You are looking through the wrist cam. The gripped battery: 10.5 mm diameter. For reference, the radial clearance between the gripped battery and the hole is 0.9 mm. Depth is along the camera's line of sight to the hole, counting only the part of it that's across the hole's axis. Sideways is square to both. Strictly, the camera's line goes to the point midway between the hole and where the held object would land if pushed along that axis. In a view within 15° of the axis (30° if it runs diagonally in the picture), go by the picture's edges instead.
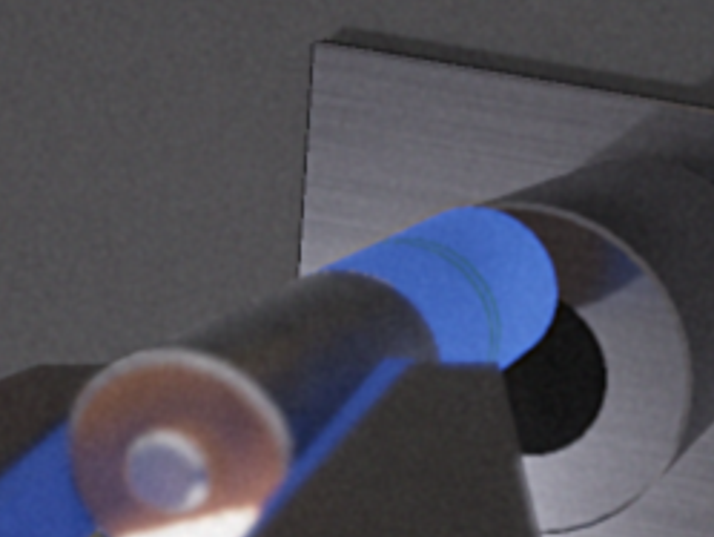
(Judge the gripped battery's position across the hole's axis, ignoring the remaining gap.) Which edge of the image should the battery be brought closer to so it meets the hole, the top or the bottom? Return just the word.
bottom
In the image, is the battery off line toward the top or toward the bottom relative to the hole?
Toward the top
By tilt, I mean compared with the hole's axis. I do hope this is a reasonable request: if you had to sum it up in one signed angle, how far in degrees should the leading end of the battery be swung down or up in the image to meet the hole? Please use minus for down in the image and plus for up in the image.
-2.2°
